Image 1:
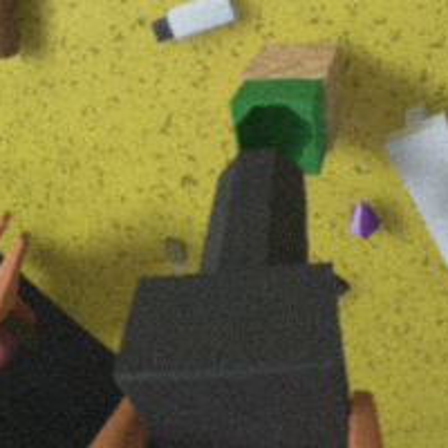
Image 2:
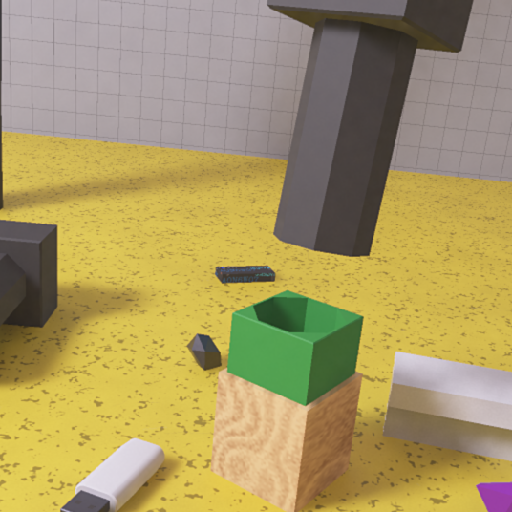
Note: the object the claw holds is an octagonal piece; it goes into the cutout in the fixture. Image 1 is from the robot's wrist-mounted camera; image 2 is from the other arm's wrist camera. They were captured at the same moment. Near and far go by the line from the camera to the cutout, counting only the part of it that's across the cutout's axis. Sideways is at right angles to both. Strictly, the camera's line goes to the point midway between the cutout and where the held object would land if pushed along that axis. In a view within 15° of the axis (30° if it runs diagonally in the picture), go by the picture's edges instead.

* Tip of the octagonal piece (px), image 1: [263, 187]
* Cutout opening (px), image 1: [274, 140]
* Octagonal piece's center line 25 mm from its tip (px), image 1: [259, 227]
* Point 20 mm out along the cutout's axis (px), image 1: [263, 165]
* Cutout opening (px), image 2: [299, 314]
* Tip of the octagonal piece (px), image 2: [320, 245]
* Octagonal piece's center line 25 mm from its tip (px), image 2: [335, 174]
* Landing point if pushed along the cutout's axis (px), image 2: [311, 317]
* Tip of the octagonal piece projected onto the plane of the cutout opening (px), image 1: [278, 150]
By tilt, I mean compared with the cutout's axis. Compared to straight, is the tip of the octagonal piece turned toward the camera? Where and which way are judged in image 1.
No
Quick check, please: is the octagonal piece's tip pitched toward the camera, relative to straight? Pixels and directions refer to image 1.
No
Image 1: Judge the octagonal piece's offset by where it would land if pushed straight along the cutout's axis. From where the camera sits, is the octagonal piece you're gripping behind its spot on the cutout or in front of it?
Behind
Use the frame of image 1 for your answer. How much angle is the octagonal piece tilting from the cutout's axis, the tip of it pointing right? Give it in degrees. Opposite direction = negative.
-9
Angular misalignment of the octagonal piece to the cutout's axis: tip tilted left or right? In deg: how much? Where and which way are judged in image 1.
9 deg left
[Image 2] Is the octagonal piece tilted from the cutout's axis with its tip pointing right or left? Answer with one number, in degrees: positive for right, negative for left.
-5
